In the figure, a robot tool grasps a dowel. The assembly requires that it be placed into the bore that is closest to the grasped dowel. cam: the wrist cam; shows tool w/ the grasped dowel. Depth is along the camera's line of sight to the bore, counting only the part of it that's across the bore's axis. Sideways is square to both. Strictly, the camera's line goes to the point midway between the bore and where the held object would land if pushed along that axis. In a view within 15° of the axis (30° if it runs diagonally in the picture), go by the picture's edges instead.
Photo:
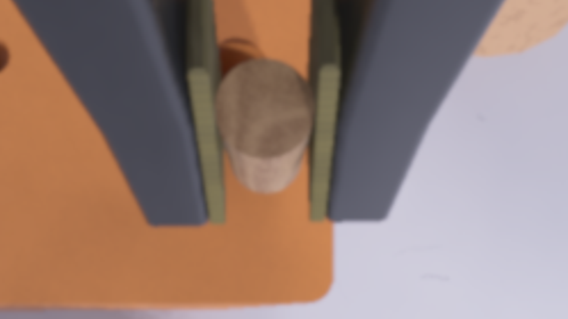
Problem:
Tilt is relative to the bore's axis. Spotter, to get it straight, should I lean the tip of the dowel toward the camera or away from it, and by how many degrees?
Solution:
Toward the camera, 27°
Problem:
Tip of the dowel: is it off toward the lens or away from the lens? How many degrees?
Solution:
Away from the lens, 27°
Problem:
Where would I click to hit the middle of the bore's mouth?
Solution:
(239, 74)
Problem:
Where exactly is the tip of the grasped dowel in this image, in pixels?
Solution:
(265, 156)
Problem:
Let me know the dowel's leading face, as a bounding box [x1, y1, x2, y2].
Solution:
[229, 120, 302, 192]
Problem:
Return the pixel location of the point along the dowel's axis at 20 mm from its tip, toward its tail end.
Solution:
(265, 140)
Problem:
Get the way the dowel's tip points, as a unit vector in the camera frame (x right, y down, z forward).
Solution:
[0.00, -0.06, 1.00]
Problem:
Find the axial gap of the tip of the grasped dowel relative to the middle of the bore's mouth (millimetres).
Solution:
5.6 mm
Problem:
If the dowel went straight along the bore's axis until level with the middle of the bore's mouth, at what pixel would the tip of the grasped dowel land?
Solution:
(246, 162)
